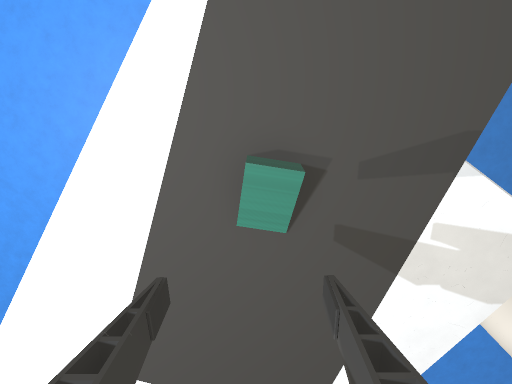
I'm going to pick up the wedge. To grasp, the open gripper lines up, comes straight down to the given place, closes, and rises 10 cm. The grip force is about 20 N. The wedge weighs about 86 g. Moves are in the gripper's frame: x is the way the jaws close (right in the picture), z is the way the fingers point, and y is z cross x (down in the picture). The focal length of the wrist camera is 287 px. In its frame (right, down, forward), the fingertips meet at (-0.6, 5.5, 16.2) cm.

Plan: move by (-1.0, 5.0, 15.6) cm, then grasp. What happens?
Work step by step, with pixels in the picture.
Open fingertips: (206, 239) and (282, 238)
Their height above the table: 1.3 cm
Way in: clear.
Between the pads: nothing. They close 0.7 cm short of it.
Answer: The fingers miss it, and close on air.
